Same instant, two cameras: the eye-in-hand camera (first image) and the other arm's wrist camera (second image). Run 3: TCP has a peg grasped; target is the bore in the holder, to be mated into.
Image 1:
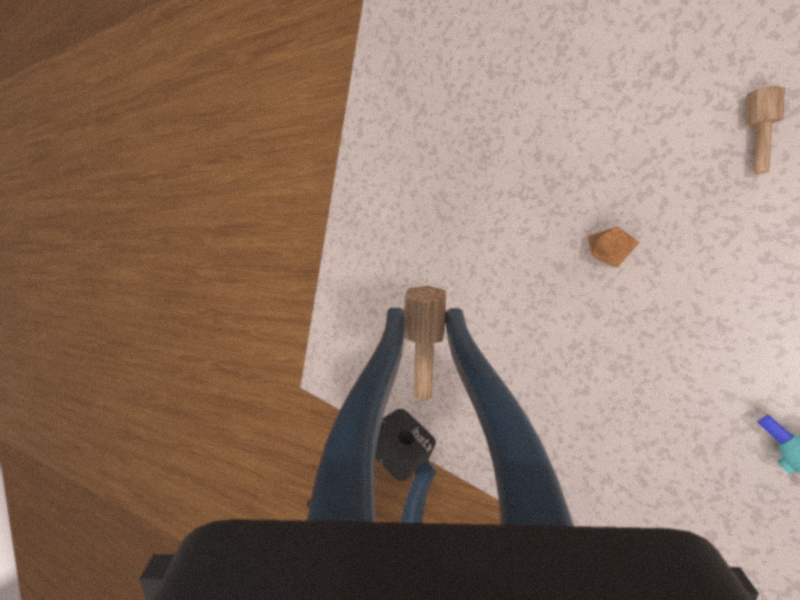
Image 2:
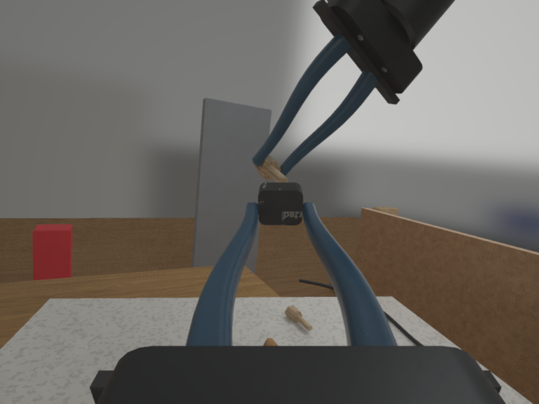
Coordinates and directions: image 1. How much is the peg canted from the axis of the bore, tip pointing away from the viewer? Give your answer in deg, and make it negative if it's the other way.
-10
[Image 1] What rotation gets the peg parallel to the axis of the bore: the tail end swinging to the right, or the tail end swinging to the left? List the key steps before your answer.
Tip at [423, 397]
50 mm back along its center line: [425, 297]
If it were straight, that would be at [455, 314]
The difference has a component of 34.3 px to the left
At about 2.45 px/mm, that's 34.3 / 2.45 = 14.0 mm
Its tail end leans asin(14.0 / 50) = 16° that way, so its tip points to the right
Final answer: right
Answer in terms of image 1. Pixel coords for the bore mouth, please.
[406, 437]
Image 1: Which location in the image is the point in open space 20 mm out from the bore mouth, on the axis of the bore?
[416, 411]
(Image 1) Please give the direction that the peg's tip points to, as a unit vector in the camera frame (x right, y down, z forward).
[0.00, 0.92, 0.39]
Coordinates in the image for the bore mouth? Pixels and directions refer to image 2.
[283, 196]
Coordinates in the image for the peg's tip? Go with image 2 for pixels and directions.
[283, 182]
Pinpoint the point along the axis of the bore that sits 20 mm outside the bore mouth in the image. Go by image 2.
[283, 186]
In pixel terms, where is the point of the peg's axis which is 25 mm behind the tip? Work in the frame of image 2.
[273, 172]
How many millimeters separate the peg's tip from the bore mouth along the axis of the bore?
30.6 mm
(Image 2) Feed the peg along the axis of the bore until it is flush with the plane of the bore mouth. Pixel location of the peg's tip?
[284, 197]
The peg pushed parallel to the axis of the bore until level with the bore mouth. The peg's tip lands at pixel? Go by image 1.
[407, 437]
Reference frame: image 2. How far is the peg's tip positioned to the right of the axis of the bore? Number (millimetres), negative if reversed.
0.4
